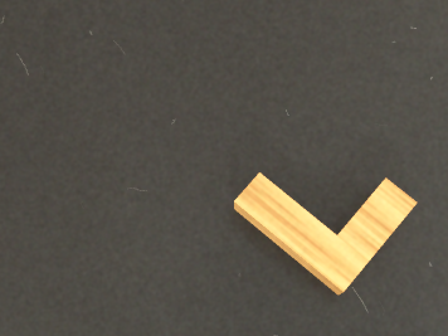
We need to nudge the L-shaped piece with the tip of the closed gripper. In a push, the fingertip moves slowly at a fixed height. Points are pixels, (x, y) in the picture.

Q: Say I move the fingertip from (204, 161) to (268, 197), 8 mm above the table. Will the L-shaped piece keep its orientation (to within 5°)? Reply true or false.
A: true
